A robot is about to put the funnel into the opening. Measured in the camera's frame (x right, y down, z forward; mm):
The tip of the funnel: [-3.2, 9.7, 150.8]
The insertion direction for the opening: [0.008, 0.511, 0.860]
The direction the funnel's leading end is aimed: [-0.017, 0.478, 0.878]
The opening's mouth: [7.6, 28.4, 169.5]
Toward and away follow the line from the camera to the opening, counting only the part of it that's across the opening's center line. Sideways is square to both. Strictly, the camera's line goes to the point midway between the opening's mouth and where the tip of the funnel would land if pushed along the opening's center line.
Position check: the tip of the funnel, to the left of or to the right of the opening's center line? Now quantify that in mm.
10.7 mm left

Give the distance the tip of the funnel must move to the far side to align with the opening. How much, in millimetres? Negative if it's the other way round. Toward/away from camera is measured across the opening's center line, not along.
-6.4

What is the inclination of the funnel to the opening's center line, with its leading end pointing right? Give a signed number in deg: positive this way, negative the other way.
-1.5

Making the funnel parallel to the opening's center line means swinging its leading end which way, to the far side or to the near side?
near side
